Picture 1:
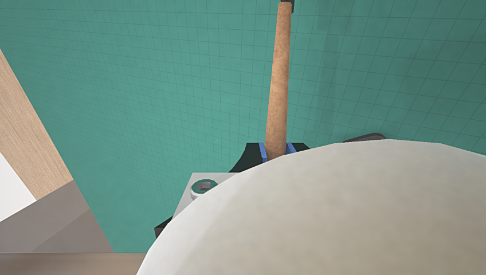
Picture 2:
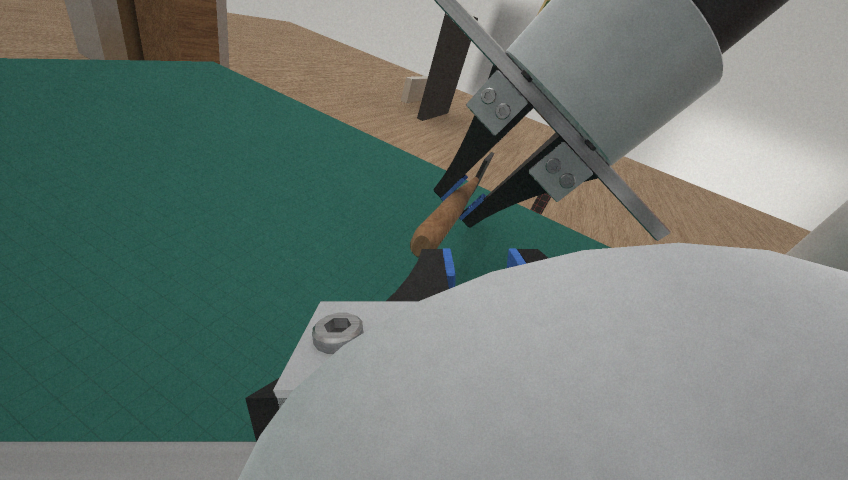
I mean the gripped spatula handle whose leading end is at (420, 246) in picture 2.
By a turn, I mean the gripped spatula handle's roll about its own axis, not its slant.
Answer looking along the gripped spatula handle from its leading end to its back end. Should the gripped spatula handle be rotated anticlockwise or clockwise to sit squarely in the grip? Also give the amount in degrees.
Clockwise, 19.8 deg

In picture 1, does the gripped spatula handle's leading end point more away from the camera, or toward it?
Away

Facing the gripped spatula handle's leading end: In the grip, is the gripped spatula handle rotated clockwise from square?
No

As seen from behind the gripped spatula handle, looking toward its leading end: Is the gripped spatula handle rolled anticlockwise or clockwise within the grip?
Clockwise
